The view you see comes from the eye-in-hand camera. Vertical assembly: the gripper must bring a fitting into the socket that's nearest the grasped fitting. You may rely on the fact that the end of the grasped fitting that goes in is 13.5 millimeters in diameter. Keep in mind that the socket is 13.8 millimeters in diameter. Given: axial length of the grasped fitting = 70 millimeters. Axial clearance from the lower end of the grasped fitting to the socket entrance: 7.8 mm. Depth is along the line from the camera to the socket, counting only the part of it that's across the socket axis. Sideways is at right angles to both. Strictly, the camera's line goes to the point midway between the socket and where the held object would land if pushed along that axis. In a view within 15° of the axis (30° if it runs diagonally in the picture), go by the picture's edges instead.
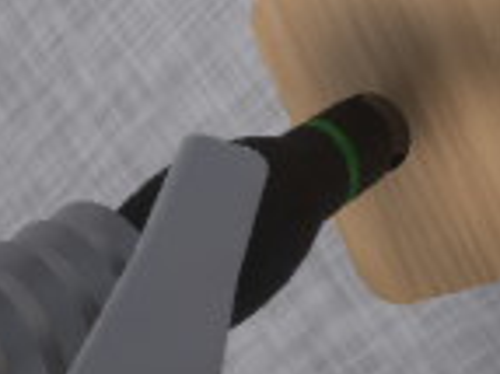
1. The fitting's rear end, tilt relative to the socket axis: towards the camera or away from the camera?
Away
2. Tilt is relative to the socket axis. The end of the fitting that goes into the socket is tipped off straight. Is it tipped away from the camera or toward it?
toward
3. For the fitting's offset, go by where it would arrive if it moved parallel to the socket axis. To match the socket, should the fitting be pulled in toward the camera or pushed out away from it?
Pushed out
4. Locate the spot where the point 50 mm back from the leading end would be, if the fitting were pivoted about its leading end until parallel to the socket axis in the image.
(123,348)
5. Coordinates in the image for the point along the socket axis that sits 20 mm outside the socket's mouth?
(306,192)
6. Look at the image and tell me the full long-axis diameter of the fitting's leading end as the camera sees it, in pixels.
84 px
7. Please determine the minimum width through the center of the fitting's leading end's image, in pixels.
61 px
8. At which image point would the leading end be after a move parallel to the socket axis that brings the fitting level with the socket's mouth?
(384,118)
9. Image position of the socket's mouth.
(374,132)
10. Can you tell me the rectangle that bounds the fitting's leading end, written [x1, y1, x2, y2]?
[328, 99, 393, 180]
